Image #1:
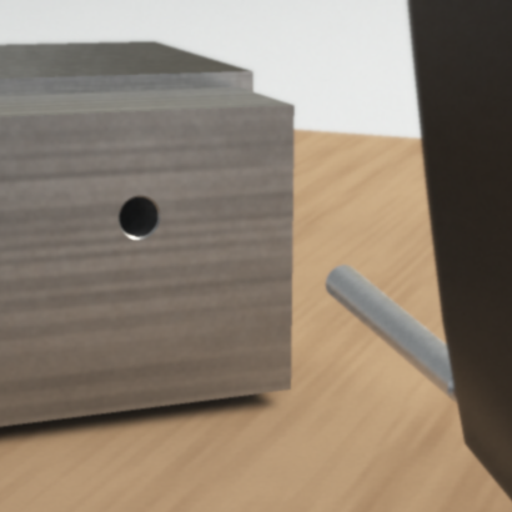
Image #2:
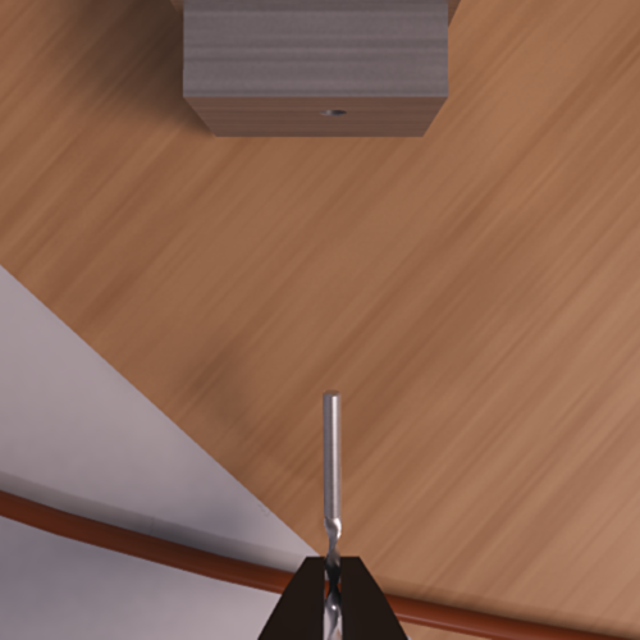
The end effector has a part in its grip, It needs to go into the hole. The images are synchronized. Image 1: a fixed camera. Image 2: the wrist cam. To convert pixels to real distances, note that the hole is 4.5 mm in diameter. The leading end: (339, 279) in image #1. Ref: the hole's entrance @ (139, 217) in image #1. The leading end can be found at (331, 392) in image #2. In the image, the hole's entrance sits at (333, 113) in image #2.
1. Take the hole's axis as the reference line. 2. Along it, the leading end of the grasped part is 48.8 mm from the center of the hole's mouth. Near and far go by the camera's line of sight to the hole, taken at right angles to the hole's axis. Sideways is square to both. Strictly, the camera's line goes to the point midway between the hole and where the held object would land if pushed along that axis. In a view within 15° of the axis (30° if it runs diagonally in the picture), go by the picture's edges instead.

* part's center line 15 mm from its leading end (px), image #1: (421, 348)
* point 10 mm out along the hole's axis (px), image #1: (174, 235)
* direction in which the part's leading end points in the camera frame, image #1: [-0.52, -0.41, 0.75]
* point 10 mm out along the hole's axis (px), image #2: (333, 168)
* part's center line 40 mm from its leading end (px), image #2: (333, 607)
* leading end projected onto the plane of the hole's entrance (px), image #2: (331, 108)
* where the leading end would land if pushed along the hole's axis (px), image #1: (137, 183)
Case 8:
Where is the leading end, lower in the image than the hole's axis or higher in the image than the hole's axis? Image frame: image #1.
higher
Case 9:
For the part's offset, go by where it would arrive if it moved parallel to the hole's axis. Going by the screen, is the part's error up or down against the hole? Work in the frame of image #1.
The error is up on the screen.
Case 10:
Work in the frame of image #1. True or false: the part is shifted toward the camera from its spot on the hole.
True
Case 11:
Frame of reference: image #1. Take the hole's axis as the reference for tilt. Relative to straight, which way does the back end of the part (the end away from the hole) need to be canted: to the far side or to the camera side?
Camera side
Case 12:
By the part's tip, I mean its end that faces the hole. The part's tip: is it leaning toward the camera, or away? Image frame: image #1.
toward
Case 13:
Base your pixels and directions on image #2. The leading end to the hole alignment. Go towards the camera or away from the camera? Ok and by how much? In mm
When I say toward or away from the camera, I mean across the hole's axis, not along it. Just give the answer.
away, 3.8 mm
